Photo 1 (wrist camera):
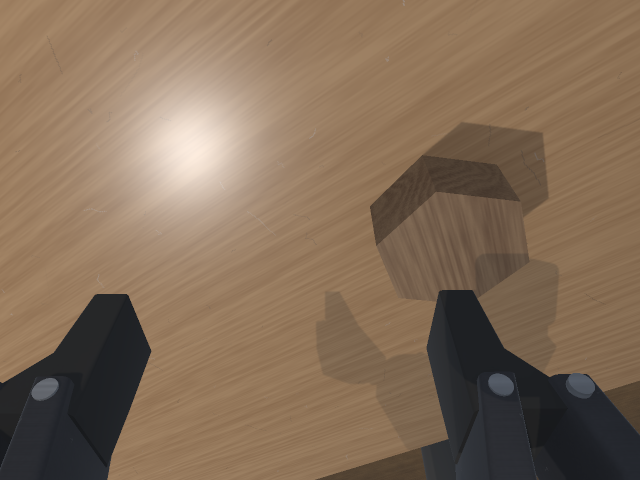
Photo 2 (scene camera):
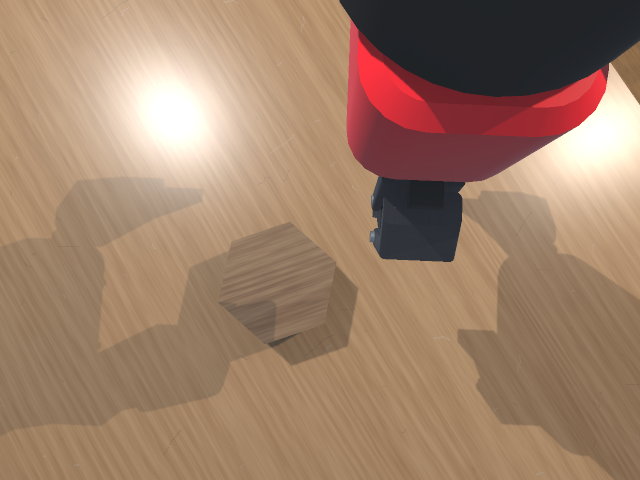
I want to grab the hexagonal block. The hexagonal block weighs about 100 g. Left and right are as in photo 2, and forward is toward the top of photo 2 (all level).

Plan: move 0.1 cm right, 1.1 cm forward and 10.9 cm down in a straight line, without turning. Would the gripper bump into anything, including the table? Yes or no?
No
